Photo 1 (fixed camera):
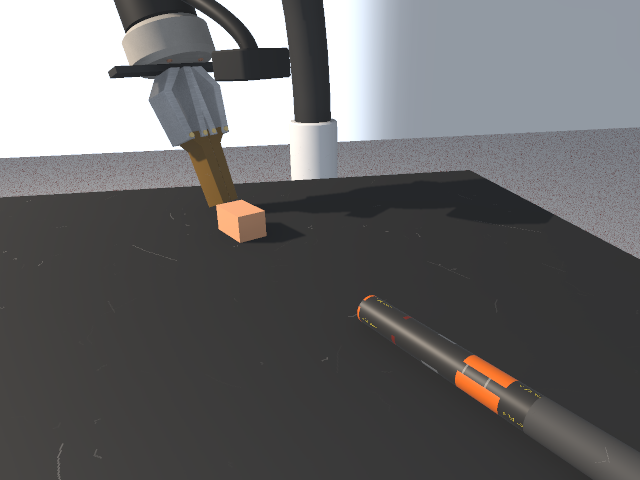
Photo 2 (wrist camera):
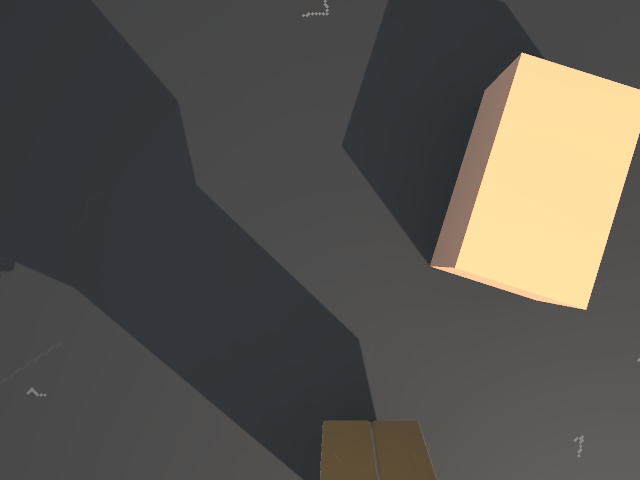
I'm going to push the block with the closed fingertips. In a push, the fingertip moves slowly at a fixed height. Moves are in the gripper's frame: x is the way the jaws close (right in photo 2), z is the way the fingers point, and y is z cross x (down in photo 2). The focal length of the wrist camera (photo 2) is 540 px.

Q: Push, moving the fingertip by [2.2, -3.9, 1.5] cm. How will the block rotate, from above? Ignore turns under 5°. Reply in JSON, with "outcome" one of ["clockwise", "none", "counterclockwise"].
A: {"outcome": "none"}

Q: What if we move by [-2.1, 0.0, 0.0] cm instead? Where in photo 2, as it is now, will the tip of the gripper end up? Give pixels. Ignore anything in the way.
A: [260, 468]

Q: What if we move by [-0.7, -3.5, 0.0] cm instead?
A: [334, 308]
